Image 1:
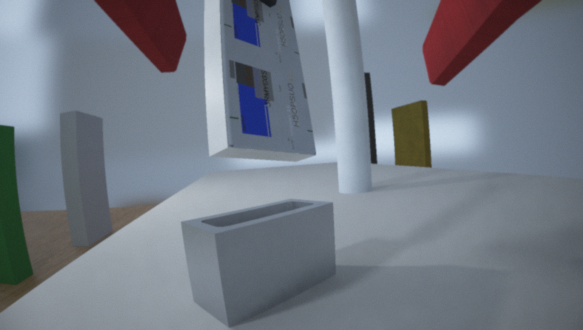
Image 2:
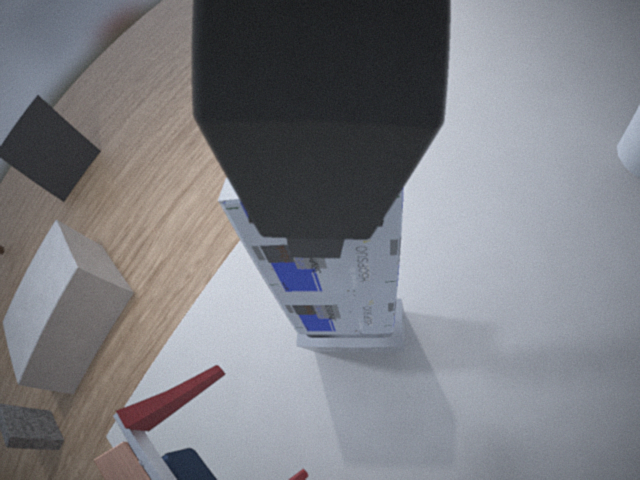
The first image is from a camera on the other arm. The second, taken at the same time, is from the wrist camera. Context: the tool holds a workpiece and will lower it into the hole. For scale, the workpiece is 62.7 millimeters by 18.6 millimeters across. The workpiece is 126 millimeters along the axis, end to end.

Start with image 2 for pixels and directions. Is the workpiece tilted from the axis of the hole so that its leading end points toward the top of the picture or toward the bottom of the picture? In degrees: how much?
down, 12°
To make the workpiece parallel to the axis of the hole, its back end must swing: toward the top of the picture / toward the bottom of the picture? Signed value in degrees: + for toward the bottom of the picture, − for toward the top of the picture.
+12
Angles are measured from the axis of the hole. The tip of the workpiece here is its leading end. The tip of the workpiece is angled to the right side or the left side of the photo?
It is angled to the left side.
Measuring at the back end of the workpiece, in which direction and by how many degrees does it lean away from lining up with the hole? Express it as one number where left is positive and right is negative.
-7°
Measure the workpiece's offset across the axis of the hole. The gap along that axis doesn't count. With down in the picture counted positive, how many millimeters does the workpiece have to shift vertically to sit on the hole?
-4 mm
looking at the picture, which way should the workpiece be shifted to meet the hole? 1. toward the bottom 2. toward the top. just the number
2
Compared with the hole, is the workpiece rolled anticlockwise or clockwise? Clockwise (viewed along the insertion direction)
anticlockwise
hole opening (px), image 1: (261,212)
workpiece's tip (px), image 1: (268,155)
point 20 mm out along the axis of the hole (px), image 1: (258,175)
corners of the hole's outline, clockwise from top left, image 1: (198,221), (290,200), (316,203), (220,227)
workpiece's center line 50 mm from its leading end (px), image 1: (258,73)
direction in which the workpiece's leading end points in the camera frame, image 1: [0.14, 0.97, -0.18]
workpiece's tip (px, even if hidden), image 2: (345,321)
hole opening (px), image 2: (348,323)
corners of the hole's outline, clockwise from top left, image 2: (307,309), (392,307), (392,337), (305,337)
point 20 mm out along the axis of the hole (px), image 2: (342,318)
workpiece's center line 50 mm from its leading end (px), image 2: (335,285)
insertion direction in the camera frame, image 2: [0.28, 0.41, 0.87]
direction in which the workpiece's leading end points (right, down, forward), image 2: [0.16, 0.59, 0.79]
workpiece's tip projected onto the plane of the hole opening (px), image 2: (353,328)
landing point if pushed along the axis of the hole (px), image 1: (272,211)
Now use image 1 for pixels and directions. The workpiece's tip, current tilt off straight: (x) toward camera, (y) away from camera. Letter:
x
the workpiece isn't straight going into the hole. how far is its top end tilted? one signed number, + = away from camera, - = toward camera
+13°
